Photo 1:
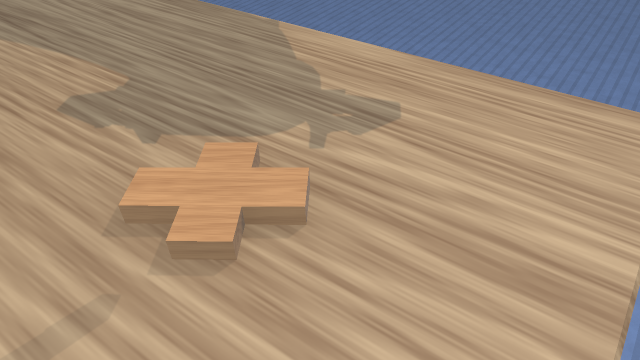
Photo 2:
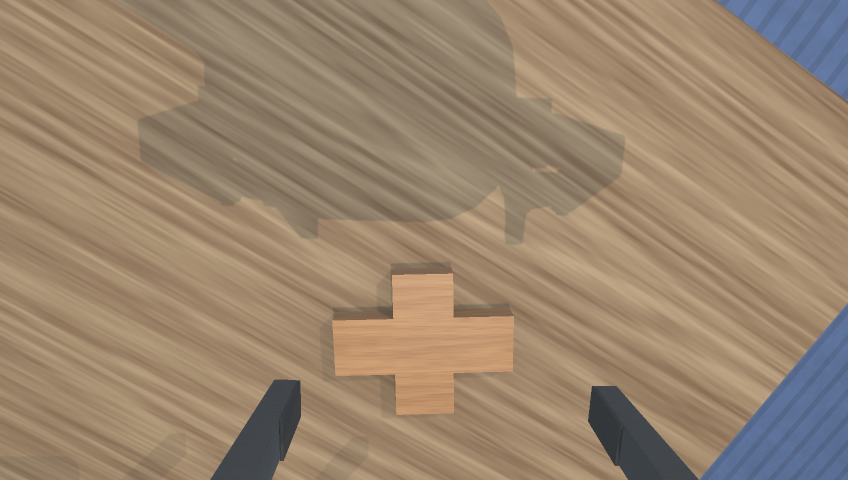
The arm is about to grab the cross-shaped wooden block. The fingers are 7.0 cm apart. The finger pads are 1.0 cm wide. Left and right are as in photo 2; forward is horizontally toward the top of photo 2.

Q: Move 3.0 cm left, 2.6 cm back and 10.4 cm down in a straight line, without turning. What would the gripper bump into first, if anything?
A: The cross-shaped wooden block
